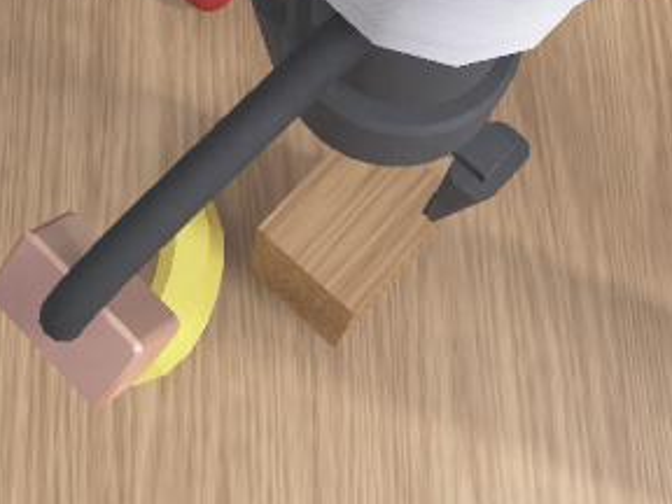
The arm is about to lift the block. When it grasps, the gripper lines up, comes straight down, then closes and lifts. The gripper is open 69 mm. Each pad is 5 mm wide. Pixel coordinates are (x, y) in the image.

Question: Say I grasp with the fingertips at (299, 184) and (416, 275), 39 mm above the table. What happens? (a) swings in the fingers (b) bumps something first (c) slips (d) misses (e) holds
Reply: e
